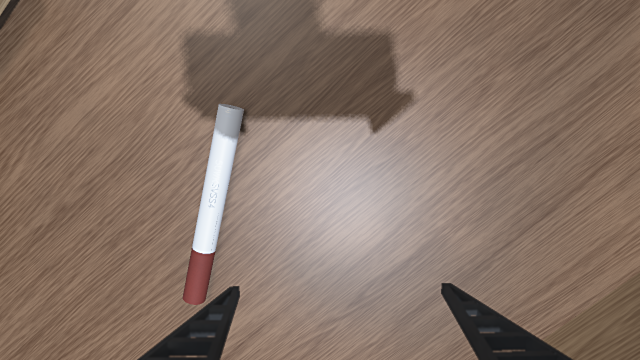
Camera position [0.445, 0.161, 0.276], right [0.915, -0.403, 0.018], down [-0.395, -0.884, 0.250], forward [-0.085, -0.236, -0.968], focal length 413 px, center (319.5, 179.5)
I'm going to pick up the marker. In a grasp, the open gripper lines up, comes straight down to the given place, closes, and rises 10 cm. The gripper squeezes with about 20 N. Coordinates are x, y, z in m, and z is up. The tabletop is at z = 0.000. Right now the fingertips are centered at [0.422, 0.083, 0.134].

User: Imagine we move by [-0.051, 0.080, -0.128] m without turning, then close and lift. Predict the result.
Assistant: It's held firmly, and lifts cleanly.

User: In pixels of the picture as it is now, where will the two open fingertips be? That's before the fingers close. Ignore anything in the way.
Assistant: [146, 117] and [266, 116]
